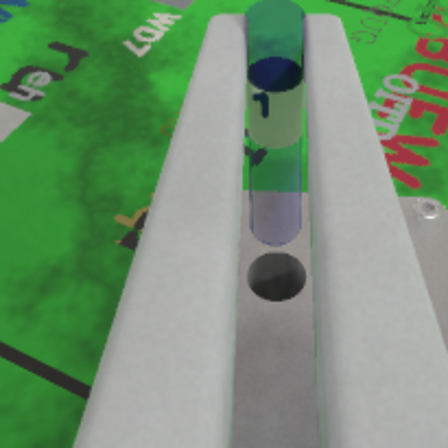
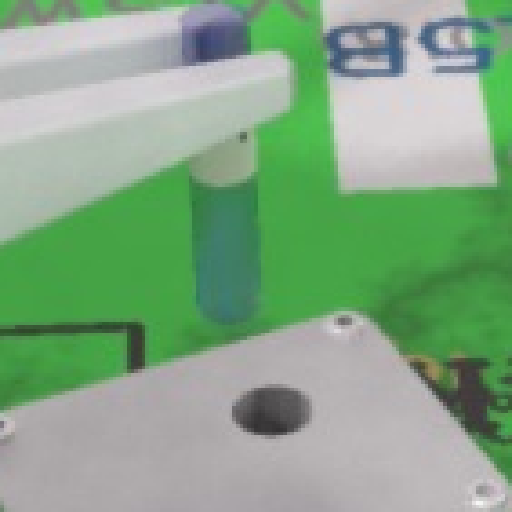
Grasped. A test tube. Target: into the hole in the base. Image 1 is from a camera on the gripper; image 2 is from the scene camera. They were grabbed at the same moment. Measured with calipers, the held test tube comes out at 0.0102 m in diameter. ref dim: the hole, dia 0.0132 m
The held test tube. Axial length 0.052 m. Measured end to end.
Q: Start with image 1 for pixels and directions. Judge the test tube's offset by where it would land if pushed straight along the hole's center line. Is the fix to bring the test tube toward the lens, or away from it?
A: Away from the lens, 6.5 mm.
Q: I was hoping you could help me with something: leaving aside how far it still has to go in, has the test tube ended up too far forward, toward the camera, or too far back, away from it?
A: forward
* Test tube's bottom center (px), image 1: x=275, y=227
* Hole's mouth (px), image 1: x=276, y=276
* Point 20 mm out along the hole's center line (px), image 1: x=276, y=210
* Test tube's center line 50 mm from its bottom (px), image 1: x=275, y=23
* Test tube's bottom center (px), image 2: x=230, y=308
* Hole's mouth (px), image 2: x=272, y=410
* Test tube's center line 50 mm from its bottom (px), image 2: x=215, y=28
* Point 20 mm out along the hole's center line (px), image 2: x=268, y=308
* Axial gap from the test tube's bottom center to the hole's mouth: 22.1 mm
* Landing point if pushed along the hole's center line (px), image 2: x=236, y=422
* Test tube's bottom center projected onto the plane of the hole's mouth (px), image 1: x=275, y=301
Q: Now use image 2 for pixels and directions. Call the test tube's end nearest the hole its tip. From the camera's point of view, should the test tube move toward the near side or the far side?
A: Toward the far side.
